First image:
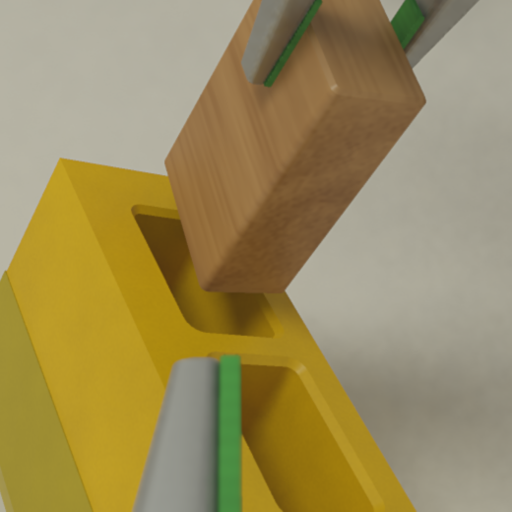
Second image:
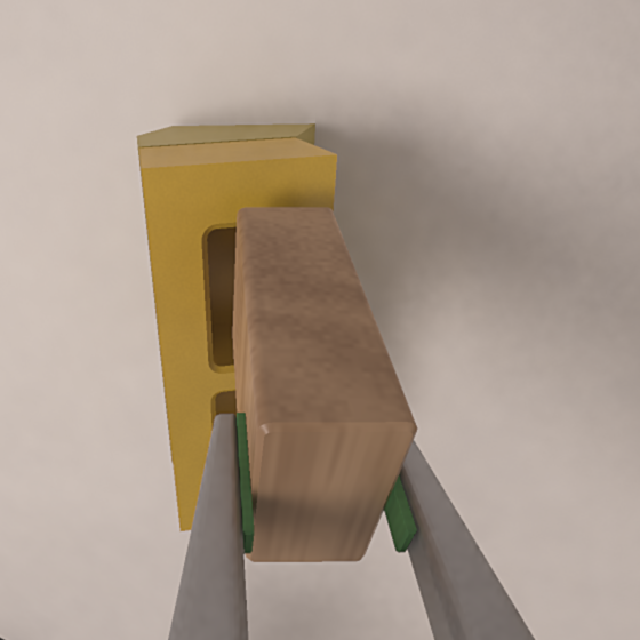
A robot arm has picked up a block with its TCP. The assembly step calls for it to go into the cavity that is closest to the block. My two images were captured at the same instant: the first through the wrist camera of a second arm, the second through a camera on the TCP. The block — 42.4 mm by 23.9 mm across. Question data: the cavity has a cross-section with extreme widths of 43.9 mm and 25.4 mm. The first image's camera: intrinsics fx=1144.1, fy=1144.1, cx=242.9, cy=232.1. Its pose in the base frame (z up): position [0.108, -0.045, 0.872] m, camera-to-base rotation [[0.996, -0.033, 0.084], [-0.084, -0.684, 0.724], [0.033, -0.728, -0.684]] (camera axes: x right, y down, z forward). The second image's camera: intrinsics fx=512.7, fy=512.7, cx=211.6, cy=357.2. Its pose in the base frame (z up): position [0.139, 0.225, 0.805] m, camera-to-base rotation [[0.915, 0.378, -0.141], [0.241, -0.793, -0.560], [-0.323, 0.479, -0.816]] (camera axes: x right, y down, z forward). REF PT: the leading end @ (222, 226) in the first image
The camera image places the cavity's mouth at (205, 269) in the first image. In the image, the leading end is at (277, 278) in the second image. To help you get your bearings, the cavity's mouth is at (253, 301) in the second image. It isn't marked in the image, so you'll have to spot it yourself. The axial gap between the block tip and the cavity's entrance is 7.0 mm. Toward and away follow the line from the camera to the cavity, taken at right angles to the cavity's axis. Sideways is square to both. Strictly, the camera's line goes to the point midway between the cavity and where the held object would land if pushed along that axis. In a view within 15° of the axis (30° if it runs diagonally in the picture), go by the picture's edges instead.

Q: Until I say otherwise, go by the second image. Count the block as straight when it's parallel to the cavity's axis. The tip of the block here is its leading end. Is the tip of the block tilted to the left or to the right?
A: The tip is tilted to the right.
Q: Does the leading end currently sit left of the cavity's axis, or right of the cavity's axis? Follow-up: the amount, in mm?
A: right, 9.2 mm
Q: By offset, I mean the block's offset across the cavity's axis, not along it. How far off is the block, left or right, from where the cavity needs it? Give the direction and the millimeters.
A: 9.2 mm right
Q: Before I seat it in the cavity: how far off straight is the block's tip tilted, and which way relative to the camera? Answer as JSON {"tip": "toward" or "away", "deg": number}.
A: {"tip": "toward", "deg": 7.5}
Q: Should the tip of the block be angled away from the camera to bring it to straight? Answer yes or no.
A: yes
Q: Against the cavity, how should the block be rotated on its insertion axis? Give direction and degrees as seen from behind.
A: Anticlockwise 1.7°
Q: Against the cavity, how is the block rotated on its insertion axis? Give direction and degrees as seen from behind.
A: Clockwise 1.7°
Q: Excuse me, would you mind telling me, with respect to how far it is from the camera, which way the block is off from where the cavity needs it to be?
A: Too near the camera
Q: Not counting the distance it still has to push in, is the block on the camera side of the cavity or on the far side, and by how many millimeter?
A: On the camera side, 5.5 mm.
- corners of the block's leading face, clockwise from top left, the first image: (165, 162), (239, 168), (280, 292), (202, 290)
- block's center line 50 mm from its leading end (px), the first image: (308, 91)
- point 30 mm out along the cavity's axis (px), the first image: (260, 175)
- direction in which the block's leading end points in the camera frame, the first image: [-0.40, 0.60, 0.69]
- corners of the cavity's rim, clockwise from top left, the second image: (207, 231), (298, 223), (293, 361), (214, 370)
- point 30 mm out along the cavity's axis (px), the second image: (279, 349)
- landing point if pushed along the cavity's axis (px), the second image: (271, 269)
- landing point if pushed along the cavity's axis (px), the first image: (210, 247)
